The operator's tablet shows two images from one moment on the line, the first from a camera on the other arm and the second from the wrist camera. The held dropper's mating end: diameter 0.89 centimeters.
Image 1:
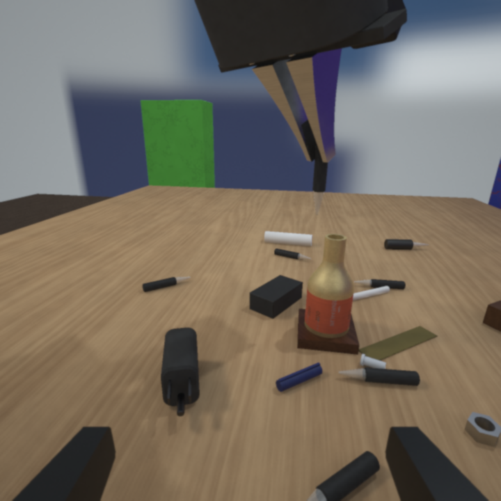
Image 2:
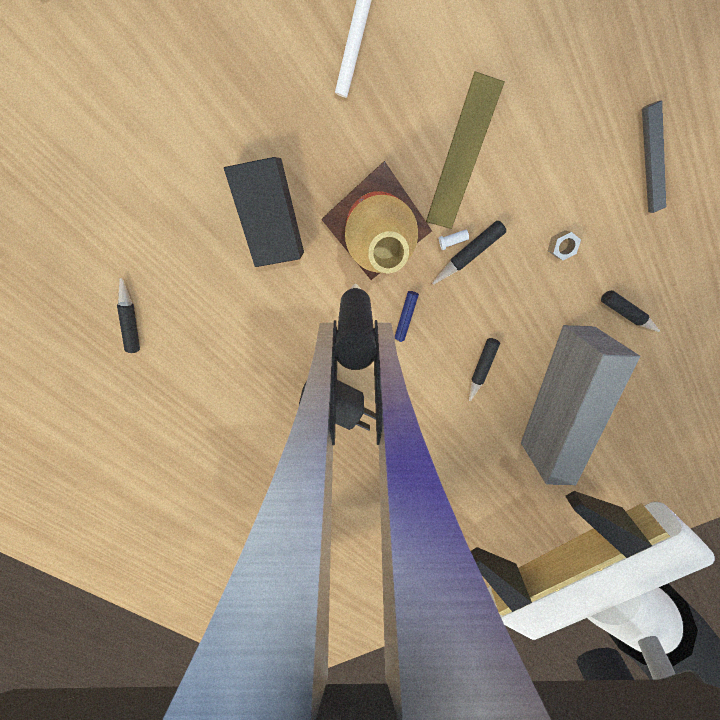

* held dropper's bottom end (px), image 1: (316, 214)
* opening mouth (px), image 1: (335, 236)
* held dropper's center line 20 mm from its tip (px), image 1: (318, 190)
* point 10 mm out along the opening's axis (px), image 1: (337, 225)
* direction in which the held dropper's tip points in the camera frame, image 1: [-0.01, 0.94, 0.35]
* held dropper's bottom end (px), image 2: (355, 285)
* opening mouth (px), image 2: (388, 252)
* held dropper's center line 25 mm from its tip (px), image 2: (355, 307)
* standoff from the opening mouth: 0.018 m
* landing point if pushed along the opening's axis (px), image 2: (355, 274)
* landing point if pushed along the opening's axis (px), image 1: (315, 235)
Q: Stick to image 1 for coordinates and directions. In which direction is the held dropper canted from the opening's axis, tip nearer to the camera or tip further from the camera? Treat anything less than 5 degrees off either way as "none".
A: none
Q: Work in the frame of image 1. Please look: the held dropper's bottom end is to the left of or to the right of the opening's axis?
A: left
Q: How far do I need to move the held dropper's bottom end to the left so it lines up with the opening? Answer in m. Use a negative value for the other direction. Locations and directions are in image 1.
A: -0.017
